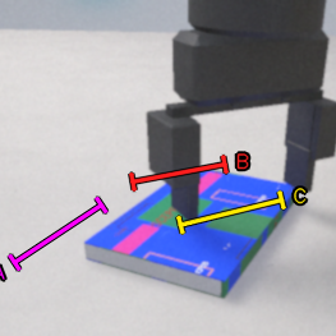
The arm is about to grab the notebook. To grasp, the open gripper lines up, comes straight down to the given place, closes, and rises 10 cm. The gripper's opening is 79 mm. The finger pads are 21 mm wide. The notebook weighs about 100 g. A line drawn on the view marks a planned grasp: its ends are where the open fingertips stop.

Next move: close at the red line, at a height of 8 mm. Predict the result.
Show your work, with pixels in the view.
Open fingertips: [132, 181] and [224, 164]
Way in: clear.
The fingers overlap it by 4 mm from their tips.
They only catch its edge, so the first finger pushes it aside.
Answer: A finger catches its edge, and pushes it aside.
